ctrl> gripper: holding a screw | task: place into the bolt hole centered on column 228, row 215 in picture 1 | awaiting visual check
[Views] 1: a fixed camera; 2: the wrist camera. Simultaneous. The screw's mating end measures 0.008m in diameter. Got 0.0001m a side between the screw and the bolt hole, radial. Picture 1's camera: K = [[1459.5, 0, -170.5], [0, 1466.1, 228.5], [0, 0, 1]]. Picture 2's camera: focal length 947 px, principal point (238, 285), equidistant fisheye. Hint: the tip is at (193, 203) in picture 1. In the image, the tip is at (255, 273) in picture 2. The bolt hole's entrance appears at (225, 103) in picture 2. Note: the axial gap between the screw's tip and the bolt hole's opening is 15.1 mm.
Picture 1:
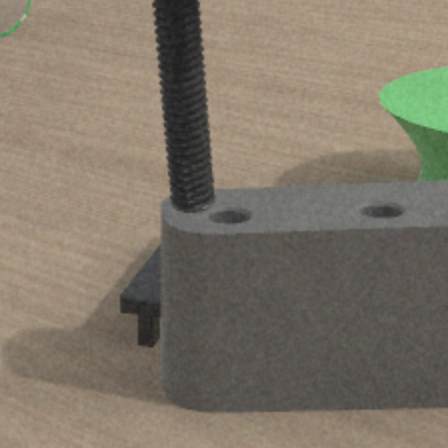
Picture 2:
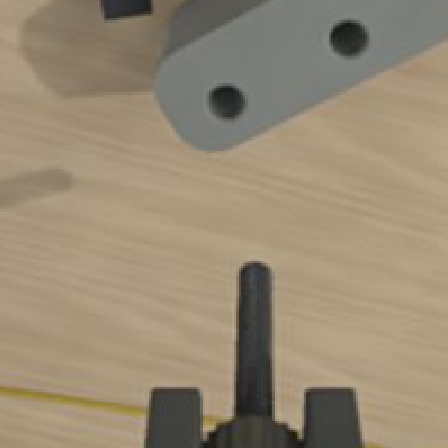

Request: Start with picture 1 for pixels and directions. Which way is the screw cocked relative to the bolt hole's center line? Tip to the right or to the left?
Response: Right
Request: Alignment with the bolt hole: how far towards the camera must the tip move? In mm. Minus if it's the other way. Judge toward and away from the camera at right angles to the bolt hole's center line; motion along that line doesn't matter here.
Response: -34.0
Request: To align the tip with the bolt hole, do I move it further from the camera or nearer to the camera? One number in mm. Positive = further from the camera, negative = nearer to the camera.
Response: 34.0
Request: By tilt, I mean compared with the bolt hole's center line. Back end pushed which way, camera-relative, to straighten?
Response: Away from the camera.
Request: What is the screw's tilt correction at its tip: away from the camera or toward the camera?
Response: The tip needs 8.3° toward the camera.
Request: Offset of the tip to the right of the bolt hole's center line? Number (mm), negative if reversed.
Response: -6.7
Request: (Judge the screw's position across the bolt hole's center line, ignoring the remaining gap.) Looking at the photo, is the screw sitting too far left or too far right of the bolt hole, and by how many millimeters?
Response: Too far left, 6.7 mm
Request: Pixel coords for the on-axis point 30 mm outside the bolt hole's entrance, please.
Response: (231, 72)
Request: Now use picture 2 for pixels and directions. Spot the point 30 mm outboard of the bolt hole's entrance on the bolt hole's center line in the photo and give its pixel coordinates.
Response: (223, 163)
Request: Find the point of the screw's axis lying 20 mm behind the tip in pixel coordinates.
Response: (254, 338)
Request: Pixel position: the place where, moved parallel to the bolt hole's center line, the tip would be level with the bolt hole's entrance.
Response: (254, 238)
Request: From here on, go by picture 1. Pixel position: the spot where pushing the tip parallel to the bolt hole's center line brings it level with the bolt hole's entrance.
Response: (192, 280)
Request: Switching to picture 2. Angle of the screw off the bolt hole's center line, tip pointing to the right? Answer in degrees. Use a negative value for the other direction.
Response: 1.2
